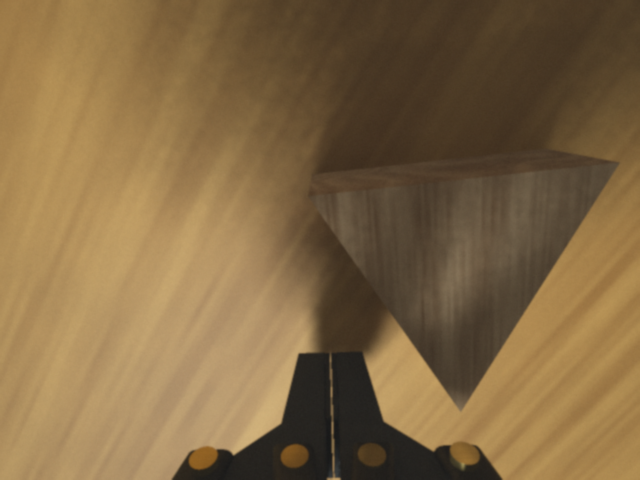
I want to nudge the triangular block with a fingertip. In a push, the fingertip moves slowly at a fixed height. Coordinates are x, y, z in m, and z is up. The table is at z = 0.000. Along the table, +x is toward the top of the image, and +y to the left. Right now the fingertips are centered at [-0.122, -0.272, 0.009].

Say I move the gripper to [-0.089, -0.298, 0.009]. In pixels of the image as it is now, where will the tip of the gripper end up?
[447, 257]

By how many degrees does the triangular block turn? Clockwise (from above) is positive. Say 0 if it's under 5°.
-33

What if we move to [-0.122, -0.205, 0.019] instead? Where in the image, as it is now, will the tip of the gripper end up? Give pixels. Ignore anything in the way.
[42, 406]
